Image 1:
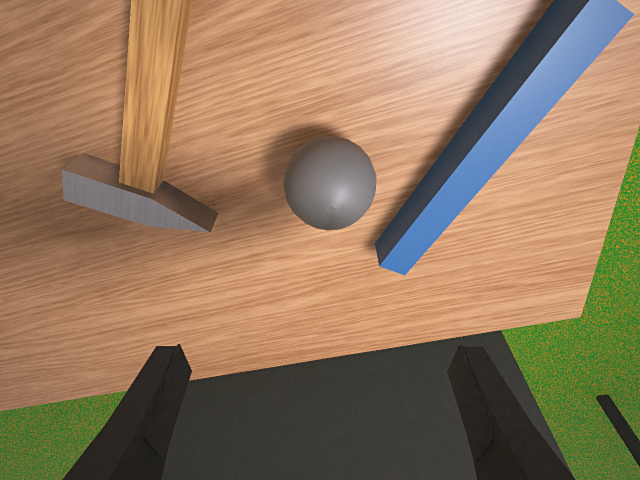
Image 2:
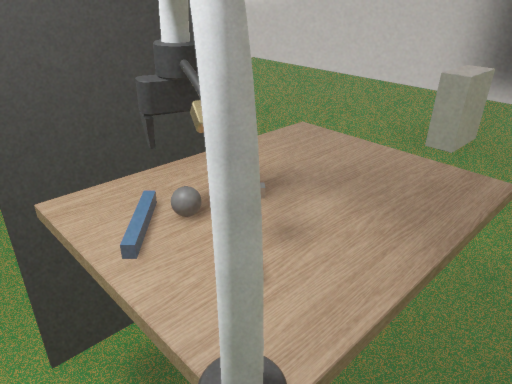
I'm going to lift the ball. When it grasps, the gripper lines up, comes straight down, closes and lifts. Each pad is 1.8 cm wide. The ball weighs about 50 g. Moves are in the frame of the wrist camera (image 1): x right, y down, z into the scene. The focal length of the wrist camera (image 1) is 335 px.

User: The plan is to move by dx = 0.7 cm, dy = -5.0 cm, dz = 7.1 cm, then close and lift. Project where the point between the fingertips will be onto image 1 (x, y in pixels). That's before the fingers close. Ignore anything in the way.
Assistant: [331, 229]

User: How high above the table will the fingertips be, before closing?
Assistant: 4.7 cm

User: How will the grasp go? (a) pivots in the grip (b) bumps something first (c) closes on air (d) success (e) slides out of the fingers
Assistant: e

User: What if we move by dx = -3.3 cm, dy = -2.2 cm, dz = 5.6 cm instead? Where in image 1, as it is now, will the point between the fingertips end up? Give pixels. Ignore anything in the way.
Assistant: [258, 280]

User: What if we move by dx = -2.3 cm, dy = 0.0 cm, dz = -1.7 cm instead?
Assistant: [245, 377]
